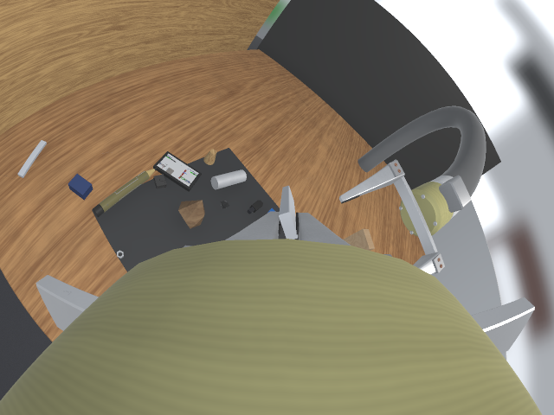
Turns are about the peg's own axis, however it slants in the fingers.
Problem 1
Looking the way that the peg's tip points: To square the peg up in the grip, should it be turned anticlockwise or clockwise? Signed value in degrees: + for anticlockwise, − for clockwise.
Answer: -20
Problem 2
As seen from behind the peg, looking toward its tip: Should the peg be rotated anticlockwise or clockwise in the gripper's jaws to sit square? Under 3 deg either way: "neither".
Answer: clockwise
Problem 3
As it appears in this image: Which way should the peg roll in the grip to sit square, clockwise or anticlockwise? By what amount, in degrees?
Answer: clockwise, 20 deg
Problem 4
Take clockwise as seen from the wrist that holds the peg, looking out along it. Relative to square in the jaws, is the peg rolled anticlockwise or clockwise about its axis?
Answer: anticlockwise
